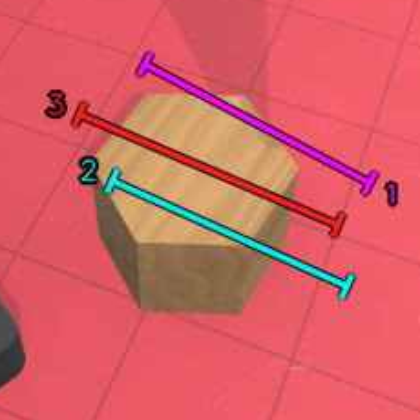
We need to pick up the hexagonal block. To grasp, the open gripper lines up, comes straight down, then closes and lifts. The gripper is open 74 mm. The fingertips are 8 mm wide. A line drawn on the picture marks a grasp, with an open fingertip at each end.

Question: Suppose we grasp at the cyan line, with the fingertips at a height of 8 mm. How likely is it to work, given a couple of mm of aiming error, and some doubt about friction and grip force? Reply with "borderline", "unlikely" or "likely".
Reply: likely
